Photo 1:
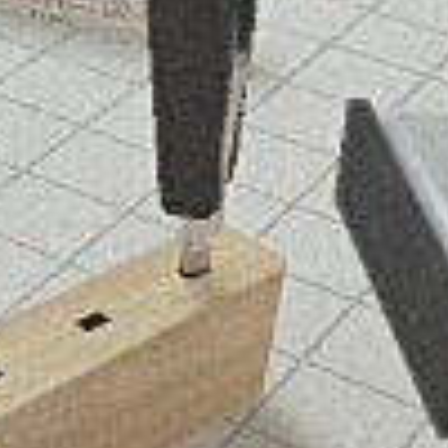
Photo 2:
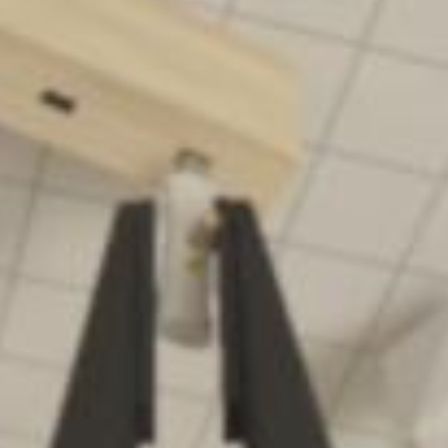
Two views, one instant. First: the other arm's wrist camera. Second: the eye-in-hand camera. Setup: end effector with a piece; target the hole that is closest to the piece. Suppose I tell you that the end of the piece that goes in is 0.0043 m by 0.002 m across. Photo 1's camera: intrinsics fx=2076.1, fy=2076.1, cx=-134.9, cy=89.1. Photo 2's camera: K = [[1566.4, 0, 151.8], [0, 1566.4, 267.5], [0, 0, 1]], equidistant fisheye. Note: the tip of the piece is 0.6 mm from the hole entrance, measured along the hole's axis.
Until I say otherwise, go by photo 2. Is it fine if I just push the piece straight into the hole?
Yes. It's lined up and straight, so slide it straight in.
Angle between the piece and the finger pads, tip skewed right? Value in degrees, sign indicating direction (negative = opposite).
4
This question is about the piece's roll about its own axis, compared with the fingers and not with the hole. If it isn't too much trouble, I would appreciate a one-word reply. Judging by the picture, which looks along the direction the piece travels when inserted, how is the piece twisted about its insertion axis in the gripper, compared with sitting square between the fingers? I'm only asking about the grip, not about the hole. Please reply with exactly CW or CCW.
CW
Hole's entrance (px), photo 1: [193, 270]
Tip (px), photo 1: [193, 266]
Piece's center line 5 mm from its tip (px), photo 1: [198, 236]
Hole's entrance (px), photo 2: [193, 160]
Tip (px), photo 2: [193, 163]
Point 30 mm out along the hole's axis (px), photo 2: [183, 316]
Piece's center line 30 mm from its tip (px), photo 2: [183, 319]
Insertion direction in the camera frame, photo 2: [0.06, -0.69, 0.72]
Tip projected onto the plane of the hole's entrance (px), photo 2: [194, 160]
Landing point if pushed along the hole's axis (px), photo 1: [193, 270]
